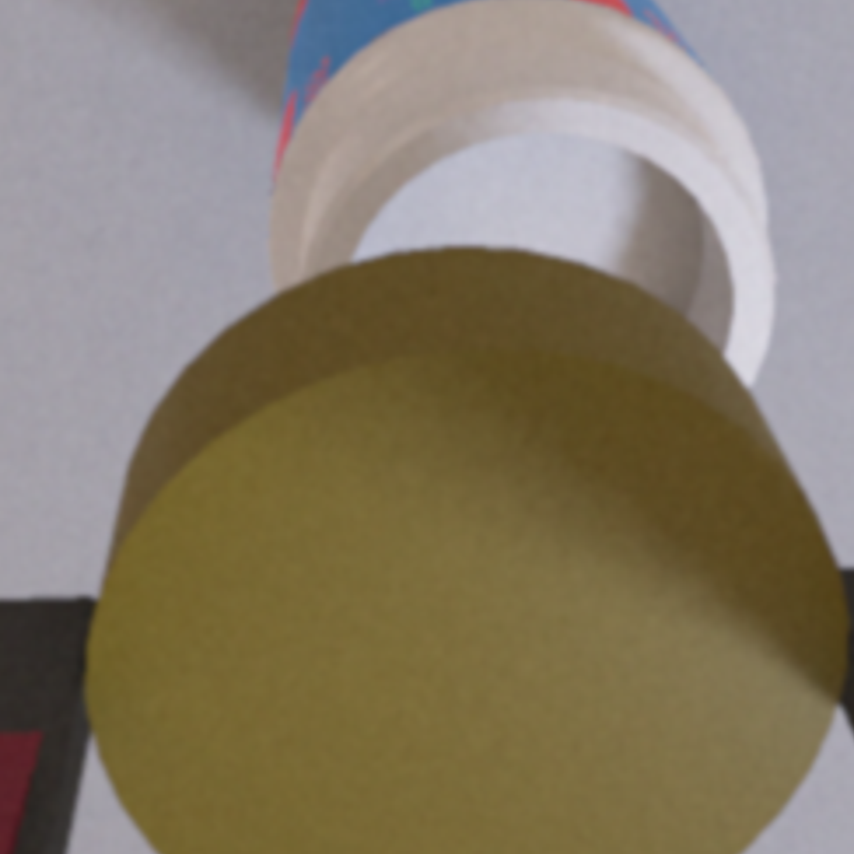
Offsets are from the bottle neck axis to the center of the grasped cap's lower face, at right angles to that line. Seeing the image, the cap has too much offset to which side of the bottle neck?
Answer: The left
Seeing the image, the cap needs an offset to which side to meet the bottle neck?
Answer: The right
